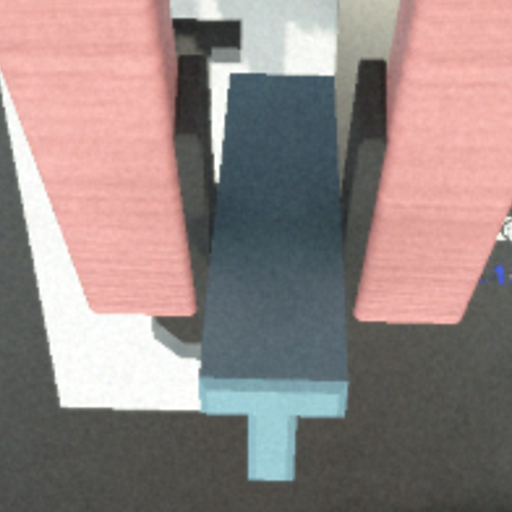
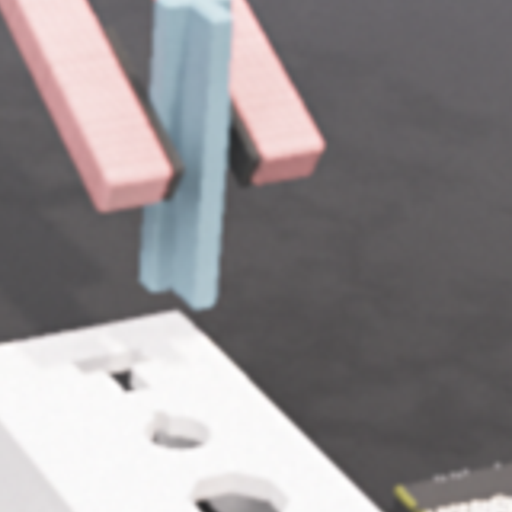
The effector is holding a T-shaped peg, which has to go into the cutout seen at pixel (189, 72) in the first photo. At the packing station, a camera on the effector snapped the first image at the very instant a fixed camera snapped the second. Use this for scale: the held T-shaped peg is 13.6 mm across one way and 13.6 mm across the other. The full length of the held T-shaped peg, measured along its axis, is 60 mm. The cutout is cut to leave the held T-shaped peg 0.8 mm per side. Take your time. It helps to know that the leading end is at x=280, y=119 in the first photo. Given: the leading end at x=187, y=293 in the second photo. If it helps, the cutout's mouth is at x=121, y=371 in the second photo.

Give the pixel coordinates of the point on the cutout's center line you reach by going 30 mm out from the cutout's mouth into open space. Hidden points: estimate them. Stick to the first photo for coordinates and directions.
x=170, y=185

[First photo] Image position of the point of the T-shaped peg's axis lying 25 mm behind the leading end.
x=277, y=226

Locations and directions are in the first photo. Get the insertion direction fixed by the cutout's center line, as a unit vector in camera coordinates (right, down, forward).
[0.03, -0.74, 0.67]

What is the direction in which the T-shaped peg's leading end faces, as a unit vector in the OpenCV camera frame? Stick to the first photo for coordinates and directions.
[0.03, -0.74, 0.67]

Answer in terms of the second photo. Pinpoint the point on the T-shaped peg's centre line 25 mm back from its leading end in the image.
x=195, y=176

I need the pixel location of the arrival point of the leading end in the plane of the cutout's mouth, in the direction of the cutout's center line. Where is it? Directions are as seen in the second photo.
x=182, y=357

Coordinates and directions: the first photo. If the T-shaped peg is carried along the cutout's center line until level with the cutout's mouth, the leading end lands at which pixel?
x=282, y=70

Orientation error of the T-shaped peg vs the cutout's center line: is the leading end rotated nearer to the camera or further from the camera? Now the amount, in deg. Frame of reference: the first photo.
0°

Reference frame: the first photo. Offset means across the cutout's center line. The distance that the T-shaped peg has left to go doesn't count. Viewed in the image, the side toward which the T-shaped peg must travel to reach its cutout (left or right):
Left

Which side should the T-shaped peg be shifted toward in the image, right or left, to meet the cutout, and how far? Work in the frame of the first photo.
Left, 13.4 mm

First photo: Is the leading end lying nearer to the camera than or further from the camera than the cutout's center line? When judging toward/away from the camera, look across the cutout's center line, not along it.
Nearer

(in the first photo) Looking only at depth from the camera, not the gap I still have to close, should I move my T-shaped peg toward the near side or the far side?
Toward the far side.

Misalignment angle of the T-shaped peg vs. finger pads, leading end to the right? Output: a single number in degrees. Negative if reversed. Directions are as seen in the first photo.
0

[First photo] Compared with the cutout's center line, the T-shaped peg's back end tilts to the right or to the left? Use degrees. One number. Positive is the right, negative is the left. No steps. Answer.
0

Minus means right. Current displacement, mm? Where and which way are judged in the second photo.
-11.6 mm

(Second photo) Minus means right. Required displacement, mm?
11.6 mm
